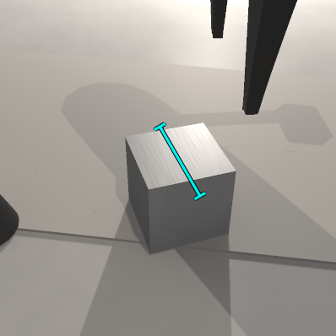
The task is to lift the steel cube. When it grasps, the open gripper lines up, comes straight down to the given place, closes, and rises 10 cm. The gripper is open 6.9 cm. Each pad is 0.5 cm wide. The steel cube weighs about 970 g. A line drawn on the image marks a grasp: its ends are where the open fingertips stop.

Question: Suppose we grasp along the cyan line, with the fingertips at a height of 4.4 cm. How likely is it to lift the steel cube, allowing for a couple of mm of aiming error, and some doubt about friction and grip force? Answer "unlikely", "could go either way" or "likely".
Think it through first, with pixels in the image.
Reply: Open fingertips: (159, 126) and (199, 195)
Way in: clear.
The fingers overlap it by 0.6 cm from their tips.
Width at the pads: 4.9 cm
Once gripped, the pads press on it head-on.
Weight: about 970 g
Center of mass: (177, 185), 0.1 cm horizontally from the middle of where it's gripped
The pads can hold that.
Answer: likely
